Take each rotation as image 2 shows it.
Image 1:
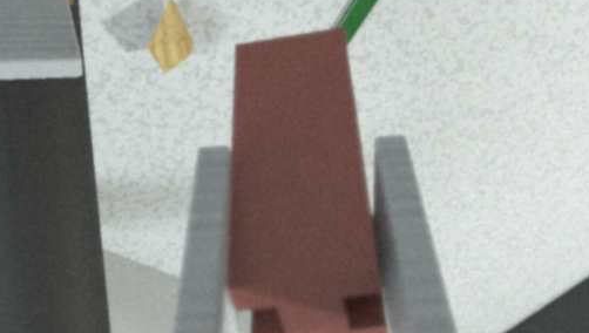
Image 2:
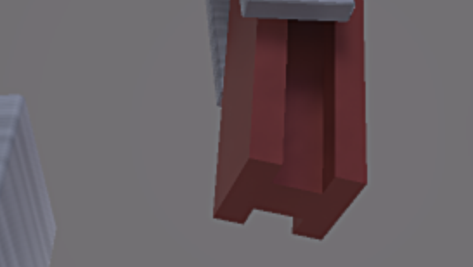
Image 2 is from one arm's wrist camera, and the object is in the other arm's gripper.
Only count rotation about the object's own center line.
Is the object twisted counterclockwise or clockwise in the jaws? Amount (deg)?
Clockwise, 7°

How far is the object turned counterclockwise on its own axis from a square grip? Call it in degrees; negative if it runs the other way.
-7

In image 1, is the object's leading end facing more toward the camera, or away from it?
Away

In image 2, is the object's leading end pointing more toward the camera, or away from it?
Toward
